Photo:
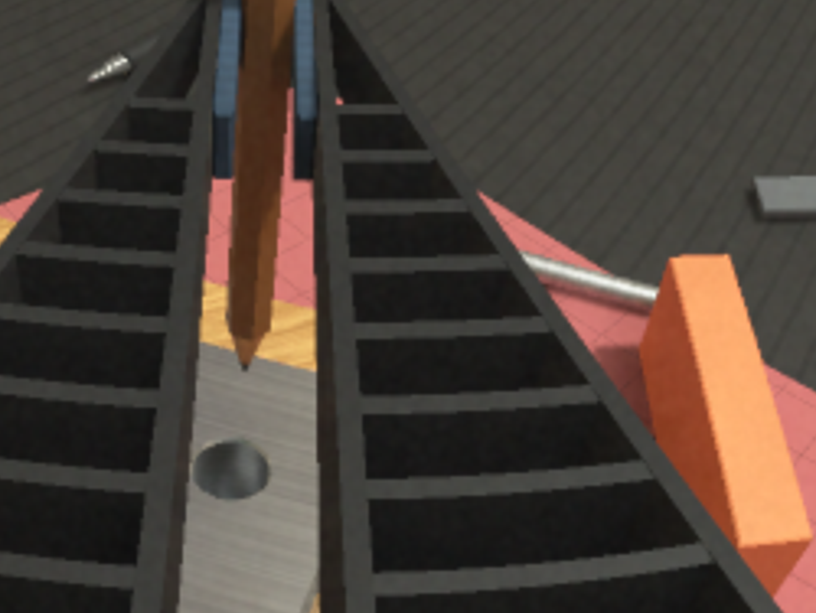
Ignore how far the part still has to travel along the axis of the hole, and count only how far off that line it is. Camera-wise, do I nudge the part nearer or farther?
farther

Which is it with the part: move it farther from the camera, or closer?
Move it farther from the camera, 7.6 mm.

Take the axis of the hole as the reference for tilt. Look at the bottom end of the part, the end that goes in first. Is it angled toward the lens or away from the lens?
toward

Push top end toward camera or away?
toward

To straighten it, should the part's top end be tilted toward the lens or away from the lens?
Toward the lens, 1.9 degrees.

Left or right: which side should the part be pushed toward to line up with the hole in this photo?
left

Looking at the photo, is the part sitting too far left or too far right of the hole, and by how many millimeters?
Too far right, 1.6 mm

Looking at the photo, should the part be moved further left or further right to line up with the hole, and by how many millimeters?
Further left, 1.6 mm
